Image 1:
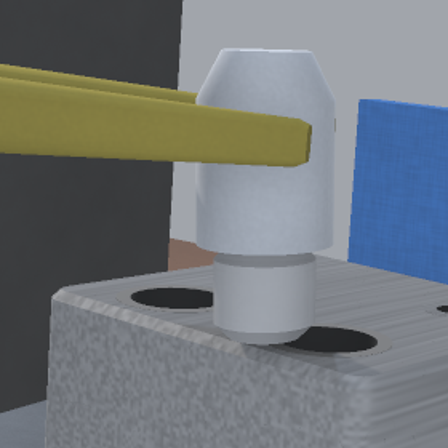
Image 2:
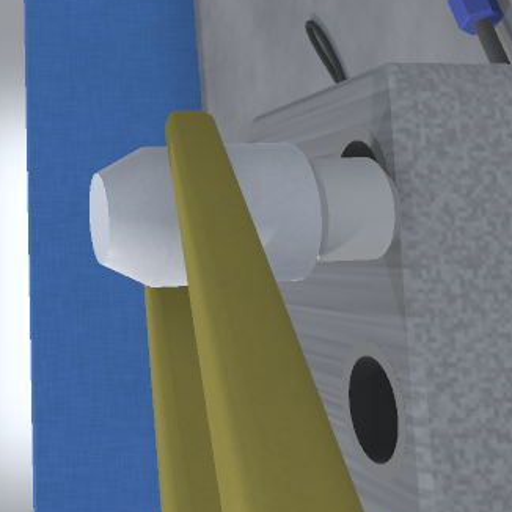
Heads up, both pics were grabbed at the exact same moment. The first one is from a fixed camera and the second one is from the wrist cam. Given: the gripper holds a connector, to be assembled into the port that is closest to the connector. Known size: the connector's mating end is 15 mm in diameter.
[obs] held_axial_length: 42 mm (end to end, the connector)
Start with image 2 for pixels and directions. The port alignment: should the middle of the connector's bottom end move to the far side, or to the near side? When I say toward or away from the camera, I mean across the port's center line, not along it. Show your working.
Image 2: tip at (381, 207), port at (358, 189)
Image 1: tip at (264, 335), port at (326, 339)
Let g be the gap along the axis, d the offset away from image 2's camera, and s the offset downward in image 2
s ≈ 2.6 mm
In image 2 it looks -3.2 mm out along the axis: 0.9 g + 0.43 d = -3.2
In image 1 it looks -9.3 mm across the axis (right is positive): 0.7 d - 0.72 s = -9.3
Solving: g = 1.5 mm, d = -10.6 mm
So: Far side

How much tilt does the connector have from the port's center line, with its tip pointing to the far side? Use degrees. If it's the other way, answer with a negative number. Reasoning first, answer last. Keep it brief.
Tip at (381, 207)
30 mm back along its center line: (183, 215)
If it were straight, that would be at (180, 205)
The difference has a component of 1.8 px to the near side
At about 1.88 px/mm, that's 1.8 / 1.88 = 1.0 mm
Its rear end leans asin(1.0 / 30) = 2° that way, so its tip points to the far side
So: +2

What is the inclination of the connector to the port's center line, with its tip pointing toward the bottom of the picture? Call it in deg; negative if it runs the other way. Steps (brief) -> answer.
Tip at (381, 207)
30 mm back along its center line: (183, 215)
If it were straight, that would be at (180, 205)
The difference has a component of 9.4 px toward the bottom of the picture
At about 6.9 px/mm, that's 9.4 / 6.9 = 1.4 mm
Its rear end leans asin(1.4 / 30) = 3° that way, so its tip points toward the top of the picture
So: -3
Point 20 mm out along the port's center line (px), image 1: (335, 211)
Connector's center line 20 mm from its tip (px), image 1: (265, 203)
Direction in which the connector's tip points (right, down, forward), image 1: [-0.02, 0.99, 0.11]
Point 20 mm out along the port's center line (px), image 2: (234, 188)
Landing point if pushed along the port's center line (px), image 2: (391, 207)
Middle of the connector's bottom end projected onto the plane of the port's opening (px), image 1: (263, 345)

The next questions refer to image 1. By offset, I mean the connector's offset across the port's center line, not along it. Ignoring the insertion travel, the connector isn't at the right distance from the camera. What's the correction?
Move it farther from the camera.

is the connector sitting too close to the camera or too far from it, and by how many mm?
too close to the camera, 5.5 mm
